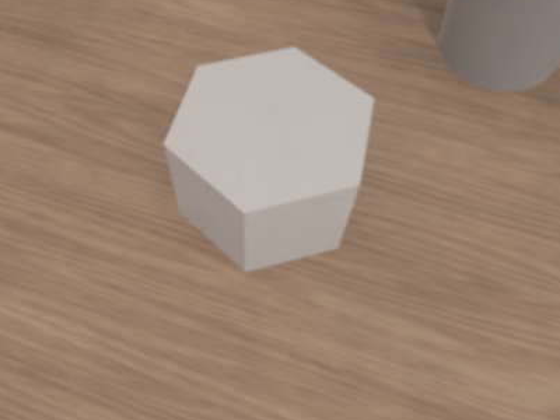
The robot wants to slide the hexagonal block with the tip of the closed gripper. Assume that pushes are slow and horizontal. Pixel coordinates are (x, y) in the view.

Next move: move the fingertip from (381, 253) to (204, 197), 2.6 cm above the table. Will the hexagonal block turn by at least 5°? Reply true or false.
true
